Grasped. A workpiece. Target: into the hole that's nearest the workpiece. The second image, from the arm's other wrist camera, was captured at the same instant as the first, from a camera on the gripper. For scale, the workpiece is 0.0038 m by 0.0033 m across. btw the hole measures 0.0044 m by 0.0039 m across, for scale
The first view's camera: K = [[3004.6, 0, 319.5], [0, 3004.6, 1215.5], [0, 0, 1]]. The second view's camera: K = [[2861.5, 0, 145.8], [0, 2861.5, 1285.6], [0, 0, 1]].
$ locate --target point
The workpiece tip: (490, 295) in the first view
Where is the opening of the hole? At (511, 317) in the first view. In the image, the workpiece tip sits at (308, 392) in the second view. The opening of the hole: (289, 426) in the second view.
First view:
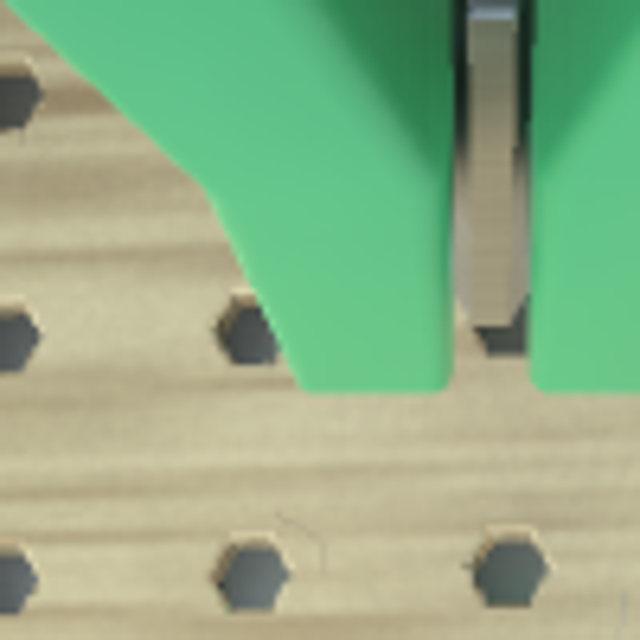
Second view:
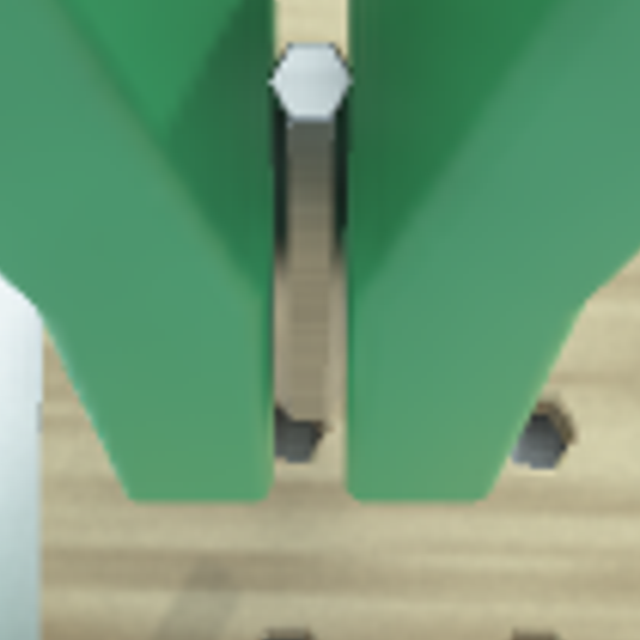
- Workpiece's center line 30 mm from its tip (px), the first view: (492, 76)
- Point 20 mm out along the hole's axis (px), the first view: (471, 191)
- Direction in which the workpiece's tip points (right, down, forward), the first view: [0.05, 0.00, 1.00]
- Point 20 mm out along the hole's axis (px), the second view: (328, 303)
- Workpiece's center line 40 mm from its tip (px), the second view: (311, 85)
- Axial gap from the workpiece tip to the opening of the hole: 5.0 mm
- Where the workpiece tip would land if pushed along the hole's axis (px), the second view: (299, 420)
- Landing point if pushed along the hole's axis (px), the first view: (499, 323)
